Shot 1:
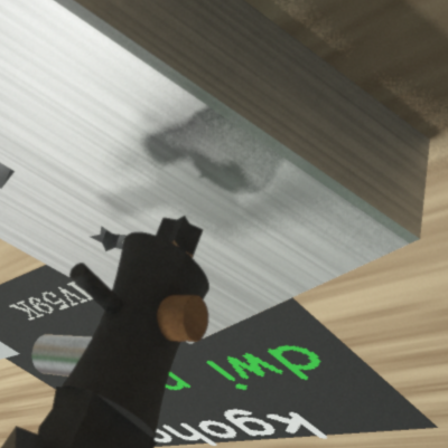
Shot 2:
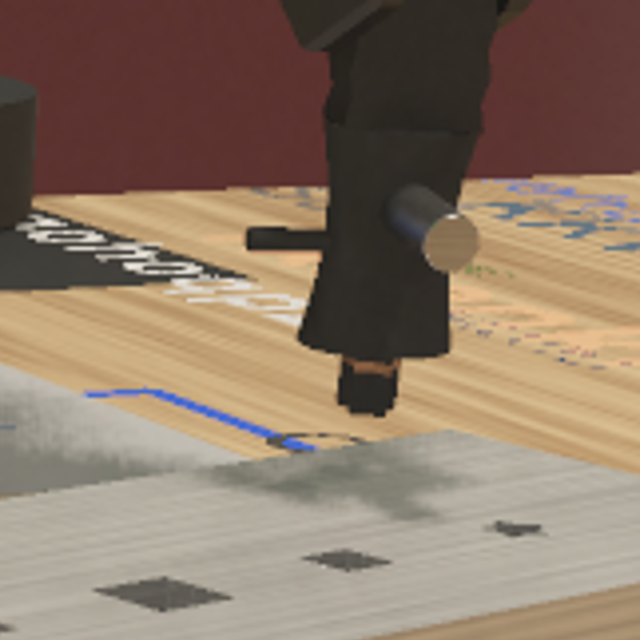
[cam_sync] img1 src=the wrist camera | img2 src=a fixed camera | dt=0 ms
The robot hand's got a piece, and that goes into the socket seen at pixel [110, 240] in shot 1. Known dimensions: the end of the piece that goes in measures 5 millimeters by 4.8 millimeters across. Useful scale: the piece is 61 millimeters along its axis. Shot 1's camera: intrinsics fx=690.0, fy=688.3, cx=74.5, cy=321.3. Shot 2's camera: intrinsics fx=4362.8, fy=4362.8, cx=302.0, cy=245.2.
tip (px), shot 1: (182, 226)
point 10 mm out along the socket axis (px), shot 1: (90, 297)
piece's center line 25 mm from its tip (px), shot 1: (107, 417)
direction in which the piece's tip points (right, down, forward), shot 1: [0.37, -0.86, 0.35]
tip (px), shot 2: (365, 409)
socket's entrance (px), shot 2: (515, 529)
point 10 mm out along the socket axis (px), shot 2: (524, 407)
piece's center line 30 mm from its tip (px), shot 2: (411, 59)
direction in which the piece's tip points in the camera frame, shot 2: [-0.12, 0.96, 0.26]
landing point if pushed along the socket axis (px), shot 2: (361, 483)
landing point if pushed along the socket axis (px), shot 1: (194, 186)
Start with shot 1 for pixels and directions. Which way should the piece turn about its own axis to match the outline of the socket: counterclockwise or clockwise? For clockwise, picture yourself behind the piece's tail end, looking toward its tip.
counterclockwise
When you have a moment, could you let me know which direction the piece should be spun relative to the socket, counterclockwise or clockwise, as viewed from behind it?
Counterclockwise
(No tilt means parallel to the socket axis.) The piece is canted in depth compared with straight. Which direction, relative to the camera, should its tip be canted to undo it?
Away from the camera
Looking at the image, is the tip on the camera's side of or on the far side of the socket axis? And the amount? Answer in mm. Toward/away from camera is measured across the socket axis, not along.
camera's side, 16.7 mm
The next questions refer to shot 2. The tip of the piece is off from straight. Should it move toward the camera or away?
toward
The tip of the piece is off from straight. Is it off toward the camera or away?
away
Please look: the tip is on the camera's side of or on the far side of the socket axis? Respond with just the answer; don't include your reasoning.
far side
